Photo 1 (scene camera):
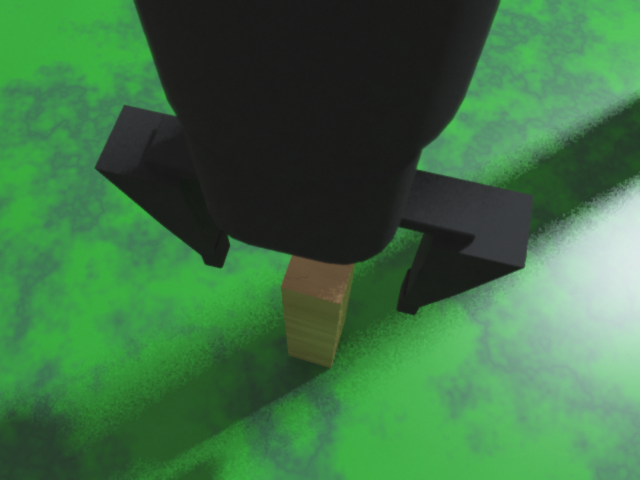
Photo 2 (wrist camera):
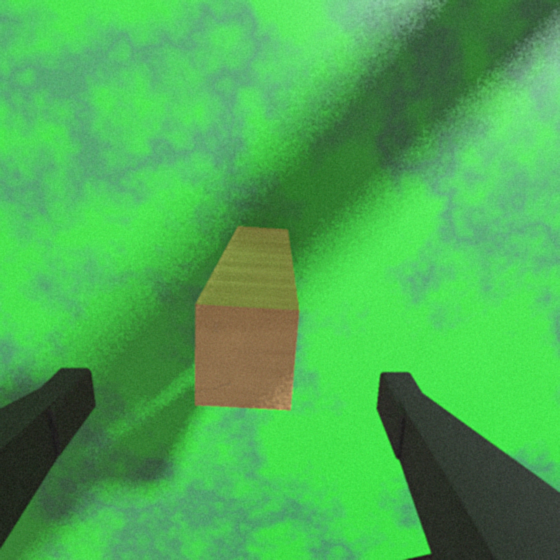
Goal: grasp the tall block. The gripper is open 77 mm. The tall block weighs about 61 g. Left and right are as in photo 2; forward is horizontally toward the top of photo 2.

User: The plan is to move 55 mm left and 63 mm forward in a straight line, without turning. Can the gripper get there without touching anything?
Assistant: Yes.
